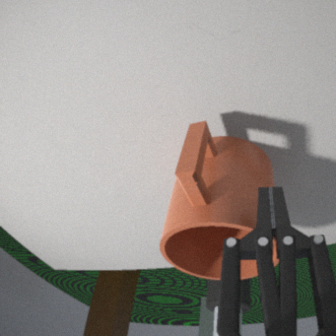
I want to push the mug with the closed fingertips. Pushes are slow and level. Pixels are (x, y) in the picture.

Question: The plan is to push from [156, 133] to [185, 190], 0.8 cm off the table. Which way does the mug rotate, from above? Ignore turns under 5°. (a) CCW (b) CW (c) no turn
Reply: a
